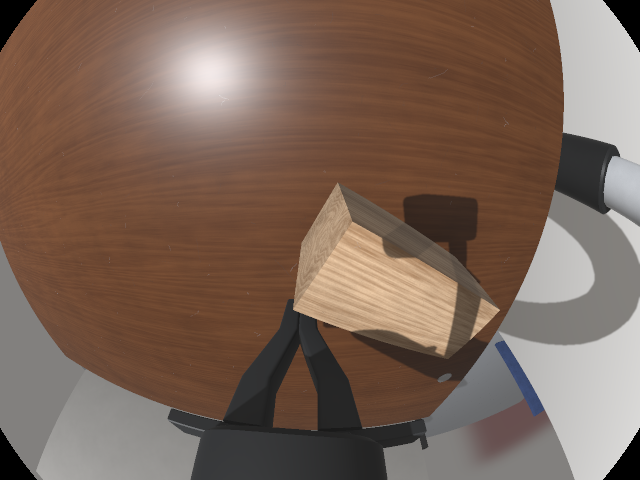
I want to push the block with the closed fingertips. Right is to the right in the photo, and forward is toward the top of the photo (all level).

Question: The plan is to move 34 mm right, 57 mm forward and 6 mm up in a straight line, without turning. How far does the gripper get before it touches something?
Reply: About 6 mm
